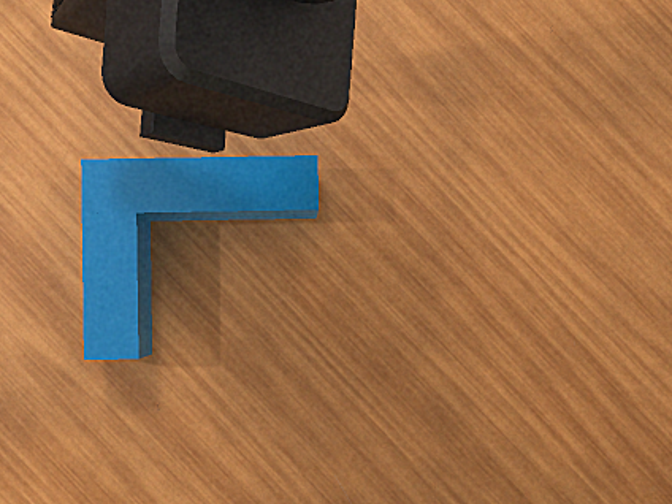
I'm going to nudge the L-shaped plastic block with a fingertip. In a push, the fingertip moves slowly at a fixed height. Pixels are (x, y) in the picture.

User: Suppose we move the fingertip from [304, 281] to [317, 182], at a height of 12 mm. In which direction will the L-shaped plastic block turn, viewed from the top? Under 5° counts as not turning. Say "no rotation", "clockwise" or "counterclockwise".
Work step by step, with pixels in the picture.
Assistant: In the picture, it goes mostly up.
The center of mass is at [171, 227].
The push's line passes right of the center of mass.
Pushing up, right of the center of mass, turns it counterclockwise.
Answer: counterclockwise
